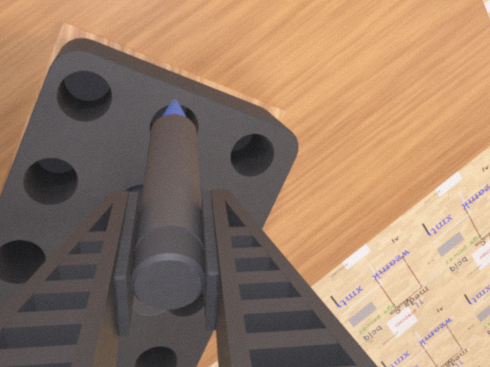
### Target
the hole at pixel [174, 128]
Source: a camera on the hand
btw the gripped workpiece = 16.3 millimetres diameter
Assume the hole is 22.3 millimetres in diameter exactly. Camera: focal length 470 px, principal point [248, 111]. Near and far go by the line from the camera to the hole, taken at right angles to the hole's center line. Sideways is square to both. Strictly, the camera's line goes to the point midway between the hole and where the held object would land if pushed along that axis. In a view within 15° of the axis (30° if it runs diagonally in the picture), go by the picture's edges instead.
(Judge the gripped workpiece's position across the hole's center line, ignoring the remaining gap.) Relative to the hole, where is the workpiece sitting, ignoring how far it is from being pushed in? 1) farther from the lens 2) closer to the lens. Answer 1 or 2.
2
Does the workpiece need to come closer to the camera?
No.
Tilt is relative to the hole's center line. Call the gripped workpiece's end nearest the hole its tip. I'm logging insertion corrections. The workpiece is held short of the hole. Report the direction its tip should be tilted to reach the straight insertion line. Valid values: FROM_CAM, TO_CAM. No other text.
FROM_CAM
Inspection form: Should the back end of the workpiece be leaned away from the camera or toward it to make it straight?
The back end should be leaned 5° toward the camera.
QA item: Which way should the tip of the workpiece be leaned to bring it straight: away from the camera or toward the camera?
The tip should be leaned 5° away from the camera.
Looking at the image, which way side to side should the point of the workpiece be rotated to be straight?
Left
